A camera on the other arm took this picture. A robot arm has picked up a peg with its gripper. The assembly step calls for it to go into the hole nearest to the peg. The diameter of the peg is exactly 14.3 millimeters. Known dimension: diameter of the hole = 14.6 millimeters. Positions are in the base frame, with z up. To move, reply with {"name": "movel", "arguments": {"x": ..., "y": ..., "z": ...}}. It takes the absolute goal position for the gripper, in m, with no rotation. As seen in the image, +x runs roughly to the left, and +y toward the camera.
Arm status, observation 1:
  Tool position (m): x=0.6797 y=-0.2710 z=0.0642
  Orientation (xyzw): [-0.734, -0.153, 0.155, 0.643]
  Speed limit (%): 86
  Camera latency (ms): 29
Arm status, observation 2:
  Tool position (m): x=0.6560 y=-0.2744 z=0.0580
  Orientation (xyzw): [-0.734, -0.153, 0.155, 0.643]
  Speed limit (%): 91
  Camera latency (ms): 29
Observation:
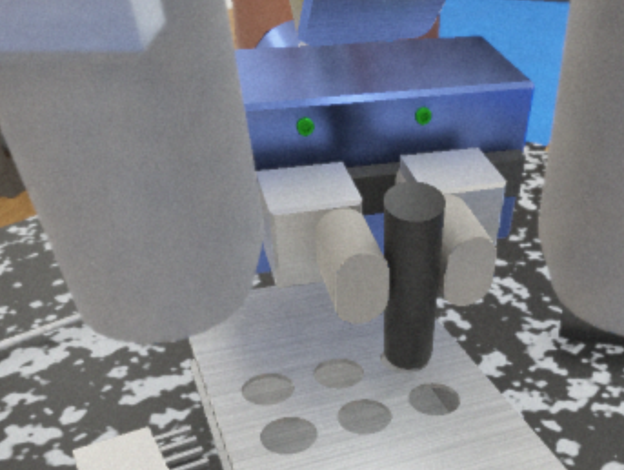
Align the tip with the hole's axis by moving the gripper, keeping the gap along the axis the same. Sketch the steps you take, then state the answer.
Now at x=0.6560 y=-0.2744 z=0.0580
Move by x=0.0011 y=-0.0023 z=0.0000
x: 0.6560 + 0.0011 = 0.6571
y: -0.2744 - 0.0023 = -0.2767
z: 0.0580 + 0.0000 = 0.0580
Final answer: {"name": "movel", "arguments": {"x": 0.6571, "y": -0.2767, "z": 0.0580}}
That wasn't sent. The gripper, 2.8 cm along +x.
{"name": "movel", "arguments": {"x": 0.6840, "y": -0.2744, "z": 0.0580}}
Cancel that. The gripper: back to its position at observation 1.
{"name": "movel", "arguments": {"x": 0.6797, "y": -0.2710, "z": 0.0642}}
